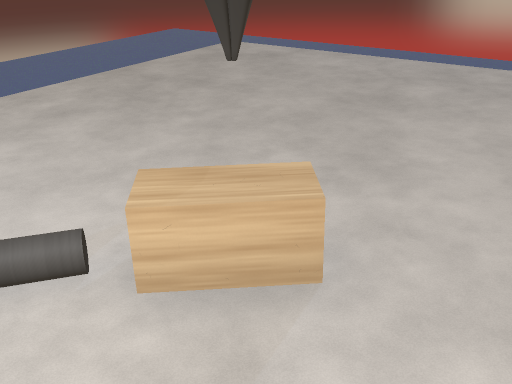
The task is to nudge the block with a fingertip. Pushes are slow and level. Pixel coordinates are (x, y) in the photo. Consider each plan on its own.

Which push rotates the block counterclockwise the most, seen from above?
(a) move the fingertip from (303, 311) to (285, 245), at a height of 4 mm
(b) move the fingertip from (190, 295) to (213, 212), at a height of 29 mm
(a)

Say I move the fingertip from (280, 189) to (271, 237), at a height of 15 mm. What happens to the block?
It slides, and turns clockwise by about 30° (seen from above).

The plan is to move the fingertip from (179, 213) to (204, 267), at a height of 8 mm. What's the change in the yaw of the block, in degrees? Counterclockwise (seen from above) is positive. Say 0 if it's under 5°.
42

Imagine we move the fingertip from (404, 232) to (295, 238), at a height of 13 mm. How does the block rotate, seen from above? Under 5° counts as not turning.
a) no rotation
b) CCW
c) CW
a

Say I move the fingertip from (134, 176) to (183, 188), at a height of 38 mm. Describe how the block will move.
It slides, and turns counterclockwise by about 10° (seen from above).

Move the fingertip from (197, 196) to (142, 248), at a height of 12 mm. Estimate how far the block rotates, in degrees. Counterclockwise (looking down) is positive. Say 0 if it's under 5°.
33
